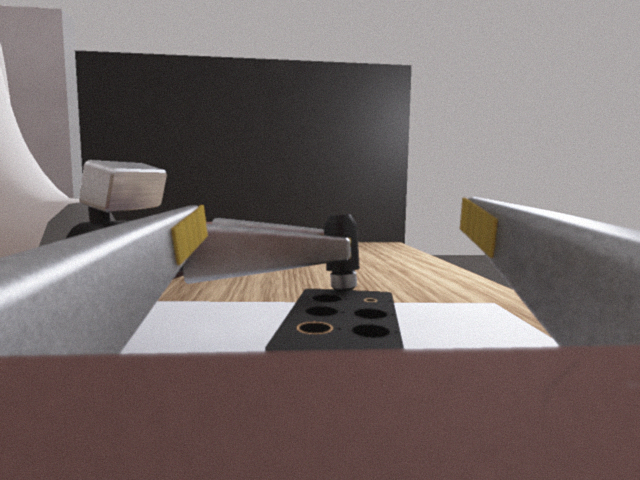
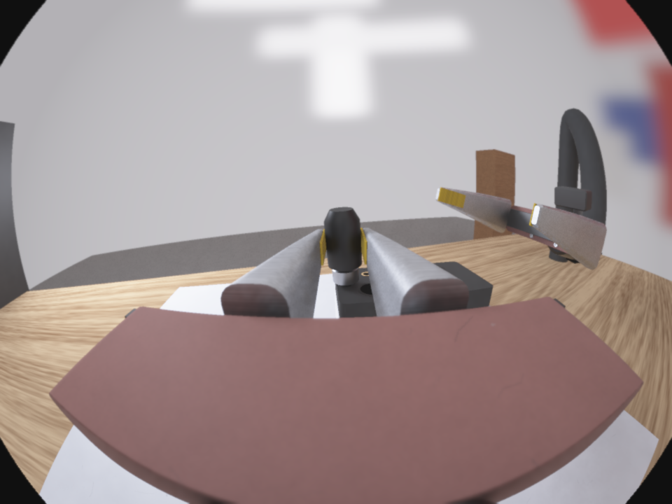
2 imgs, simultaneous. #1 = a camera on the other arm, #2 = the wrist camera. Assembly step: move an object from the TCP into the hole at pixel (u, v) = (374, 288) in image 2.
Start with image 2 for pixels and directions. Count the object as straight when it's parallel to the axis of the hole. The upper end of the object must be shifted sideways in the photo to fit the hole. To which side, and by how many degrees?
Right, 2°
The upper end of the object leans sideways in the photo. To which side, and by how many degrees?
Left, 2°
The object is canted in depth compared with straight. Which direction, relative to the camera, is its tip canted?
Away from the camera
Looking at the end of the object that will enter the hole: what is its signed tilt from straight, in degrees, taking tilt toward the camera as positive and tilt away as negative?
-5°
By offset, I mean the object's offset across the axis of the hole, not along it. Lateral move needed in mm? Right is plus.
18.7 mm
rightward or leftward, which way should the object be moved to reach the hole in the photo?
rightward
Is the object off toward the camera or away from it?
away
